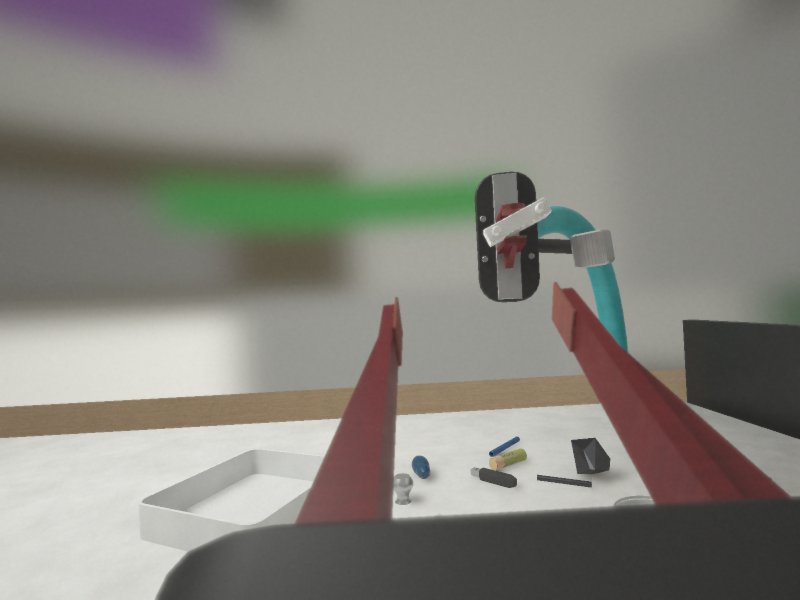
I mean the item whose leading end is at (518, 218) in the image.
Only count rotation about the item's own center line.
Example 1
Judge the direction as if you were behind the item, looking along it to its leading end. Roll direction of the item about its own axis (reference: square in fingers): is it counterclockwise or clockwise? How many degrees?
Clockwise, 25 deg

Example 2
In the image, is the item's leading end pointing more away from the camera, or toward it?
Toward

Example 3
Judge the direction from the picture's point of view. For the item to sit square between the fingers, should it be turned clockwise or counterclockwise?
Clockwise

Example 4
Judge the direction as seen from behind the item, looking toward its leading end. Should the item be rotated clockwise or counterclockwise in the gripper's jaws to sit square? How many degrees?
Counterclockwise, 25 deg
